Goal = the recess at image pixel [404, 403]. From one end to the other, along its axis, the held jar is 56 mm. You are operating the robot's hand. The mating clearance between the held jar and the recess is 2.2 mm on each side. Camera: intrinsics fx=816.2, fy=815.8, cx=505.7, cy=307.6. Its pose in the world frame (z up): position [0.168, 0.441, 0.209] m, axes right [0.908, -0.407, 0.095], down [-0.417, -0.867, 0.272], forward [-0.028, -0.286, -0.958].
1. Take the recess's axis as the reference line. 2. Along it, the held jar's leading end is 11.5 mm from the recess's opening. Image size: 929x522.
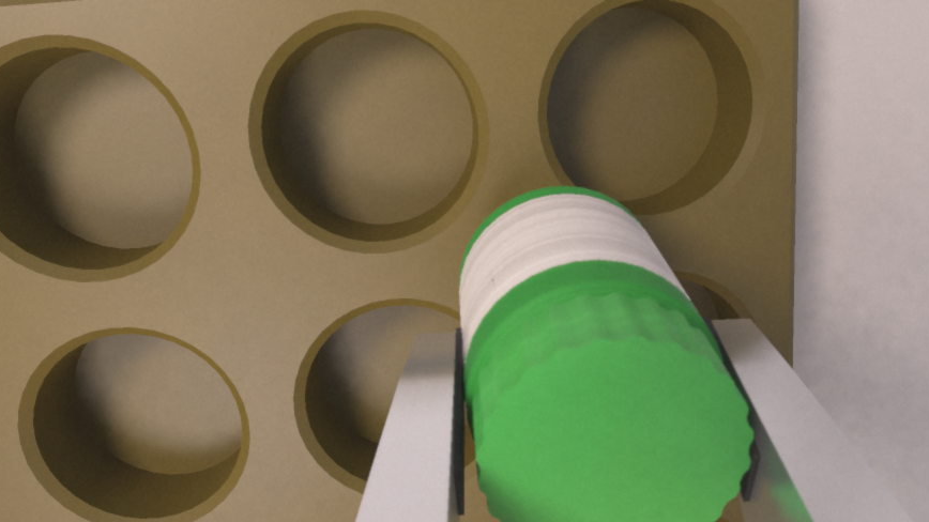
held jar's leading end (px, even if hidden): [556, 277]
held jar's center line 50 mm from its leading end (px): [606, 430]
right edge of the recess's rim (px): [501, 384]
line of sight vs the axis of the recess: 22.4°
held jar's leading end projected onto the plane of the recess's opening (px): [547, 263]

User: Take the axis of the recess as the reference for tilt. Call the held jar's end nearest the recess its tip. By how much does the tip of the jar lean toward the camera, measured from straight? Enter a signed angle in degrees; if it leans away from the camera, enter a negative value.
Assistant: 9.7°

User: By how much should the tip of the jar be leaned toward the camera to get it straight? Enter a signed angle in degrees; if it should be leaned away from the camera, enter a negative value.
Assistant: -9.7°

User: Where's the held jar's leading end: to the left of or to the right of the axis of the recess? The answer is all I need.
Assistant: right

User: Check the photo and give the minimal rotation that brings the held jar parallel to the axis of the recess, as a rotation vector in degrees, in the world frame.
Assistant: [-9, 5, 0]

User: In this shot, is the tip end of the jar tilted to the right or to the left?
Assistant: It's tilted to the right.

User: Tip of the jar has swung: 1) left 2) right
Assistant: 2

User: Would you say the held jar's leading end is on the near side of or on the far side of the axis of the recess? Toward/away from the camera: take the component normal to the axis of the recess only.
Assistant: near side

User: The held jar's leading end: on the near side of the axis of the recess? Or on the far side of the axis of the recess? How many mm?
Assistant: near side, 23.3 mm

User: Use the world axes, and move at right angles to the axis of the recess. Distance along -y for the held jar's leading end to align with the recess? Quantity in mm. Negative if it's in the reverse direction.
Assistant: 14.2

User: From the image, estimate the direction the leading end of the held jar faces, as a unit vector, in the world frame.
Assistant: [0.09, 0.15, -0.98]
